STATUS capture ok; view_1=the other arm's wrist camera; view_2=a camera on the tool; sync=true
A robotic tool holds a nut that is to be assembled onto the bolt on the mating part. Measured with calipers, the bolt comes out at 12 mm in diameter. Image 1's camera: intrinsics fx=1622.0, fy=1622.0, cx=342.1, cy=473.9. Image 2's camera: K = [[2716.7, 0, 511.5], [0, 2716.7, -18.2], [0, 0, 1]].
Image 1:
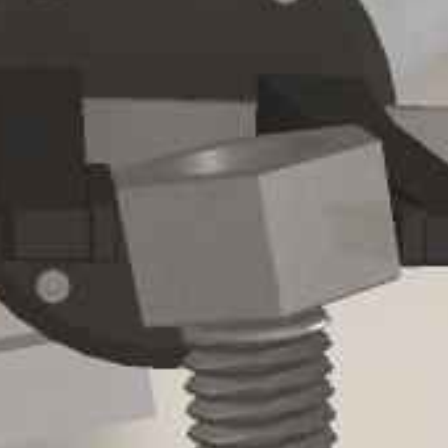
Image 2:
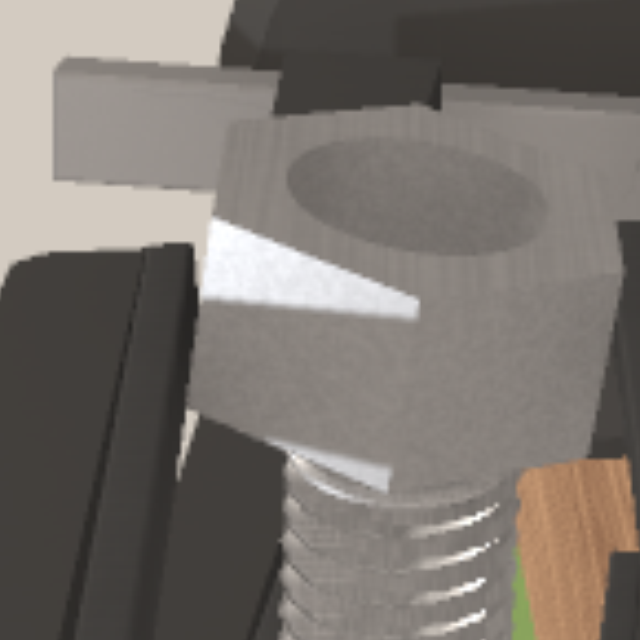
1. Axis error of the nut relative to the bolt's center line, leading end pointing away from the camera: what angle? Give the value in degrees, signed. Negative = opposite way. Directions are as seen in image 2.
-1
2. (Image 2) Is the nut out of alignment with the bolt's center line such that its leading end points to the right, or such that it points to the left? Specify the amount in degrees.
7° left
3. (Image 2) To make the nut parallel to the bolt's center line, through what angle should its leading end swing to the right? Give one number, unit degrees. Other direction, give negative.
7
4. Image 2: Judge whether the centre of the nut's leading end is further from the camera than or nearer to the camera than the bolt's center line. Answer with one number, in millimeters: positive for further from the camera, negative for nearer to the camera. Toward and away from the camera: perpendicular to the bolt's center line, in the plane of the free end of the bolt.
1.3
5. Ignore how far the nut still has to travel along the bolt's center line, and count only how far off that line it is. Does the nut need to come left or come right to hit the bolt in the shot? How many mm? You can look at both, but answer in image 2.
Right, 0.9 mm
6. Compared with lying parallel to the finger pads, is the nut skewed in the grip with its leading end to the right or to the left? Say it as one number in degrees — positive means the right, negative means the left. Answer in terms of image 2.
-11
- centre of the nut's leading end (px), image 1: (265, 288)
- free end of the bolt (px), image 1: (254, 314)
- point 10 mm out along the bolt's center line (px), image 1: (246, 184)
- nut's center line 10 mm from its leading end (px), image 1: (242, 158)
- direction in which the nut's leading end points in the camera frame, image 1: [0.16, 0.93, 0.33]
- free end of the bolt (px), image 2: (403, 434)
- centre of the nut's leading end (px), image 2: (388, 380)
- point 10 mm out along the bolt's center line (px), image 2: (410, 251)
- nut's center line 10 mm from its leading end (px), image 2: (418, 197)
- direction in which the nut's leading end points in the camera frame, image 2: [-0.16, 0.93, 0.34]
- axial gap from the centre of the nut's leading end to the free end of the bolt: 2.2 mm
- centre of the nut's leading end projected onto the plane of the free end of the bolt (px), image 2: (386, 420)
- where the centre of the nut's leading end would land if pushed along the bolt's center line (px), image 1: (267, 317)
